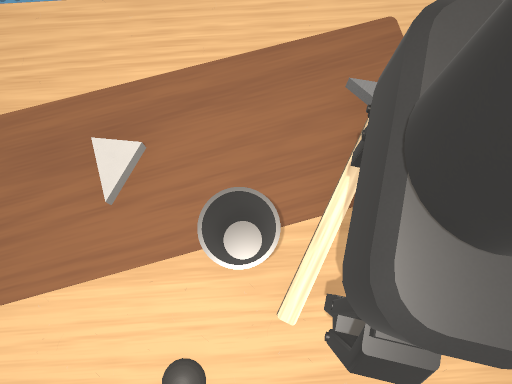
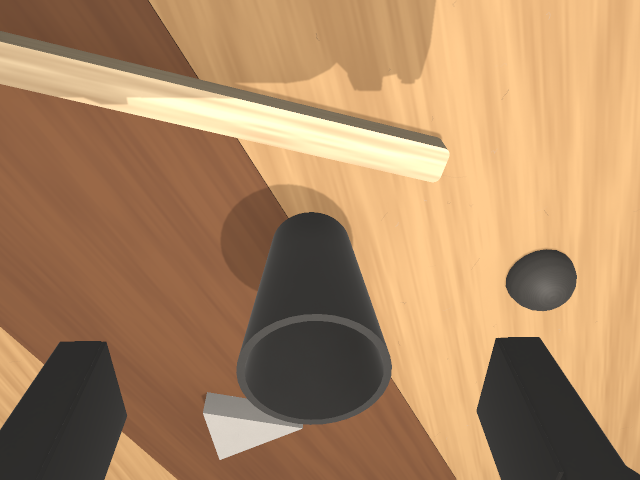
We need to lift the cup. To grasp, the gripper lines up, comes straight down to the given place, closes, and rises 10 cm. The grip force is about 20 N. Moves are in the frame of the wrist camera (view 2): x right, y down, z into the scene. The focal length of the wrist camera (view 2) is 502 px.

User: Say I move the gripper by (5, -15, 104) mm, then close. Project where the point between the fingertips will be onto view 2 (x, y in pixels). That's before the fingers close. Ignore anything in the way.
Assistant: (322, 276)

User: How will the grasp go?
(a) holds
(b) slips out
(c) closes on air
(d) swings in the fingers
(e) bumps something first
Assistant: b

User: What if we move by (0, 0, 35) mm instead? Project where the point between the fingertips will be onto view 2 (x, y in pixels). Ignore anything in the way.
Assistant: (307, 344)
